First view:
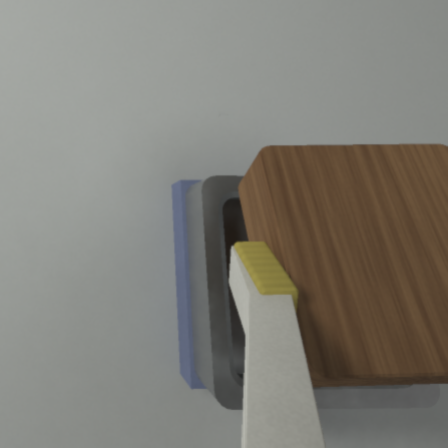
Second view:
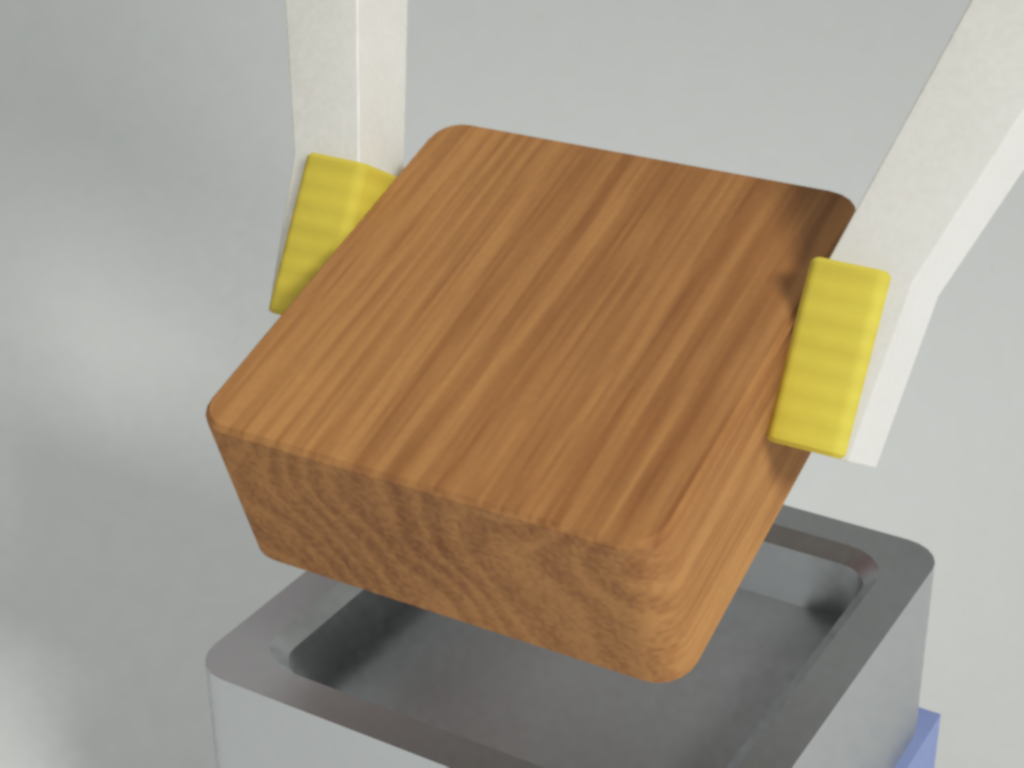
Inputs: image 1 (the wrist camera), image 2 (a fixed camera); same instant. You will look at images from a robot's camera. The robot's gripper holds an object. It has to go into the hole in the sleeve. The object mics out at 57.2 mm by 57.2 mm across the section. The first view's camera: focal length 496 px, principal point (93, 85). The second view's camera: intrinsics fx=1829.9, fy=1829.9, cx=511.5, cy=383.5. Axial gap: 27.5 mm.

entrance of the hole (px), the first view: (314, 284)
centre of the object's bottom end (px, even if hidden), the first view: (352, 269)
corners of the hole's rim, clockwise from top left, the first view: (223, 197), (384, 197), (415, 381), (236, 382)
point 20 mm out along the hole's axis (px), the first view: (345, 291)
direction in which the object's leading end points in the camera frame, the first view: [-0.02, 0.58, 0.81]
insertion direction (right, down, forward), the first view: [-0.03, 0.29, 0.96]
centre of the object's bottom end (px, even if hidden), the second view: (565, 444)
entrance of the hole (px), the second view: (583, 605)
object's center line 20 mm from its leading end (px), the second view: (538, 323)
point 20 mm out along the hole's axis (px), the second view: (585, 473)
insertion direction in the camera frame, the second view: [0.01, 0.89, 0.46]
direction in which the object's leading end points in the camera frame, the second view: [0.17, 0.71, 0.68]
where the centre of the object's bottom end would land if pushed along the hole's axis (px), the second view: (564, 632)
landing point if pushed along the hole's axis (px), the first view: (310, 264)

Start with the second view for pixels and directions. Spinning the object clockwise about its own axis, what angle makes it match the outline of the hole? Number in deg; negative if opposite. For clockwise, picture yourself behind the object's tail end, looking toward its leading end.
0.9

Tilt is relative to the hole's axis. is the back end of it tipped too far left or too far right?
left

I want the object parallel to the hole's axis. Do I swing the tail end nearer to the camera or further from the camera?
further

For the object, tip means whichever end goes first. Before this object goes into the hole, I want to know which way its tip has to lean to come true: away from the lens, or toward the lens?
Toward the lens

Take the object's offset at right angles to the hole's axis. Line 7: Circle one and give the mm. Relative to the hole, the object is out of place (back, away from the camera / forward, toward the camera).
Forward, toward the camera, 6 mm

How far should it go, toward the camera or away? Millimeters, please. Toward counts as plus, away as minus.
-6 mm

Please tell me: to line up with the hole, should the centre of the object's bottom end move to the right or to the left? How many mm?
right, 2 mm

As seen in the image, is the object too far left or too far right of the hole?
Too far left
